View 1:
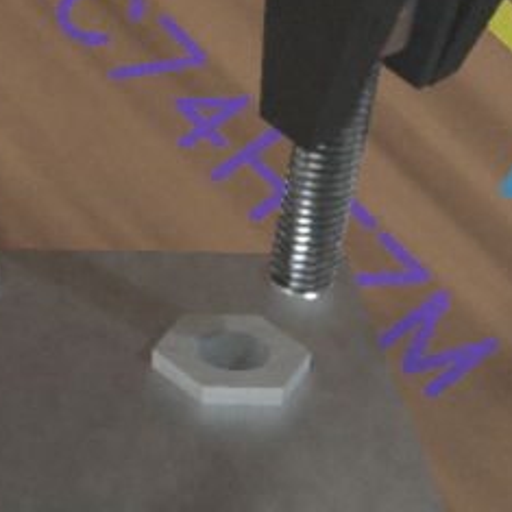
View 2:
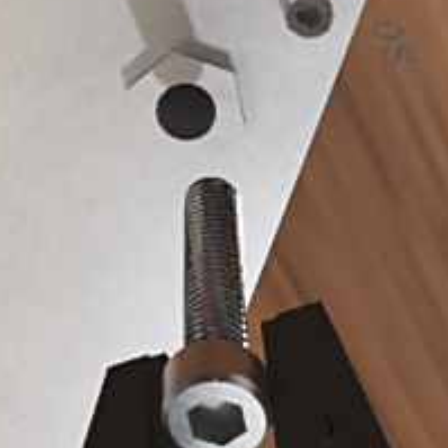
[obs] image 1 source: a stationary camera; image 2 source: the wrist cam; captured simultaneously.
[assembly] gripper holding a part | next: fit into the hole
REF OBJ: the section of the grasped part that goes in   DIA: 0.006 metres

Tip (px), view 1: (300, 279)
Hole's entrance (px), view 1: (232, 350)
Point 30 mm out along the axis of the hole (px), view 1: (260, 49)
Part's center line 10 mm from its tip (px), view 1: (319, 186)
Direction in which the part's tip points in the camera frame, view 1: [-0.10, 0.89, 0.45]
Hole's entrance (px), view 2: (186, 111)
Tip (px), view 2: (211, 198)
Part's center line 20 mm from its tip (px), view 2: (214, 330)
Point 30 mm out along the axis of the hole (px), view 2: (180, 245)
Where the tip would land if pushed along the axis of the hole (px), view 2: (211, 158)
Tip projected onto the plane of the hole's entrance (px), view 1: (290, 376)
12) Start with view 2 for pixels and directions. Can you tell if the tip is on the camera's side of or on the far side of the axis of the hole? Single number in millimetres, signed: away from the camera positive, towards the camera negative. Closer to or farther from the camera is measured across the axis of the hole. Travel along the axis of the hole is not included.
+5
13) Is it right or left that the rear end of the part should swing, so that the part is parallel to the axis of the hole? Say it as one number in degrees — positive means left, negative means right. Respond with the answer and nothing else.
+1
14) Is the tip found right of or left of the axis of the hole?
Right
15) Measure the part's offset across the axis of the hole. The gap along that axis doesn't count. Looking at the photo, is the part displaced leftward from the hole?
No
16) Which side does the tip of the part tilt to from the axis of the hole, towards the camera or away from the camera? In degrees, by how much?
8° towards
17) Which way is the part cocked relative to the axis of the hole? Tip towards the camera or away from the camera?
Towards
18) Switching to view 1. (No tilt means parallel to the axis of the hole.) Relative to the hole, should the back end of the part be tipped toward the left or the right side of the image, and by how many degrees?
Toward the left side, 5 degrees
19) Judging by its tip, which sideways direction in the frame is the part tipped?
Left
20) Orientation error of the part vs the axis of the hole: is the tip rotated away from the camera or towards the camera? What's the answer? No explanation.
Away
